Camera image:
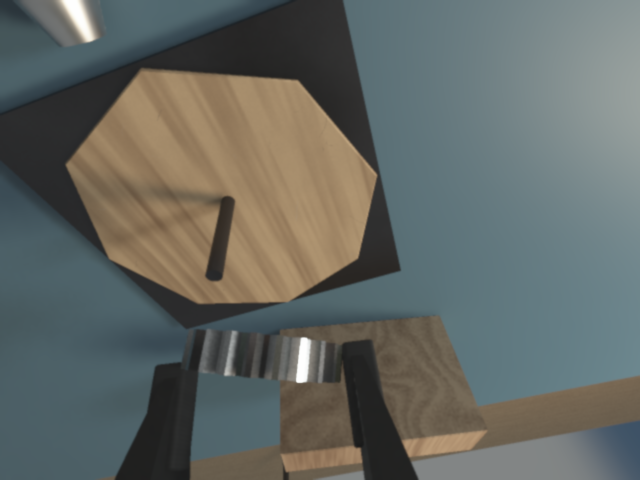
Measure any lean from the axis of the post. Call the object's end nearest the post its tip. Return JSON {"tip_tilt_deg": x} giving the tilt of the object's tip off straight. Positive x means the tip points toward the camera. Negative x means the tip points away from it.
{"tip_tilt_deg": 29}
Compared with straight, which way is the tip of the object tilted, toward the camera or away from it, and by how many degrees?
Toward the camera, 29°
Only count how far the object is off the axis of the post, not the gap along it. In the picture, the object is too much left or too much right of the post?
Too much right
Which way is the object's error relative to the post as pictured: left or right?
Right
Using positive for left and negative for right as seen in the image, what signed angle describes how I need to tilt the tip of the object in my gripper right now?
4°
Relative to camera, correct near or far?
Near
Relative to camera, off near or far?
Far
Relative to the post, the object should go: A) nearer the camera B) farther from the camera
A
